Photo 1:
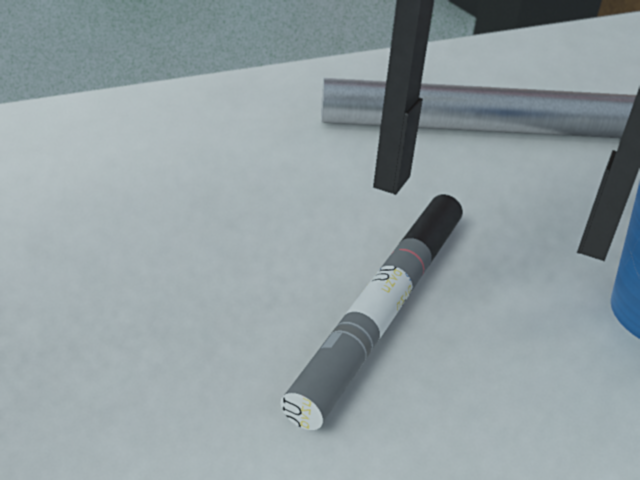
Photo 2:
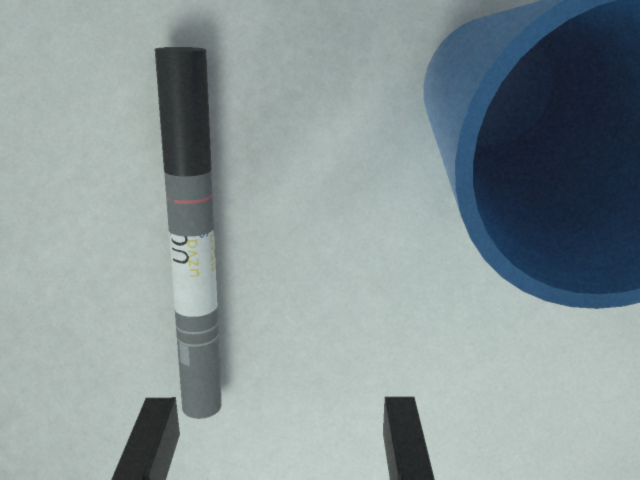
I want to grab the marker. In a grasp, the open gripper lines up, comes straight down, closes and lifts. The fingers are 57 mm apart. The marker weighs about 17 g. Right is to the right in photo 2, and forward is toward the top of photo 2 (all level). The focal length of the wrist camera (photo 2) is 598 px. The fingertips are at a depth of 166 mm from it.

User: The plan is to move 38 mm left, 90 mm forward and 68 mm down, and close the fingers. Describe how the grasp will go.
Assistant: It's held firmly, and lifts cleanly.

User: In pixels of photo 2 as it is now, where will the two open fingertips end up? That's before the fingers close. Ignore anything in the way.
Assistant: (81, 55) and (257, 55)

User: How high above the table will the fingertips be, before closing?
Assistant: 6 mm

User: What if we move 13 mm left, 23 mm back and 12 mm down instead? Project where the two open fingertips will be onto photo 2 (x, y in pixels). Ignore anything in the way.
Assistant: (150, 452) and (333, 451)

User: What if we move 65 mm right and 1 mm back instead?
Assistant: (412, 418) and (616, 417)
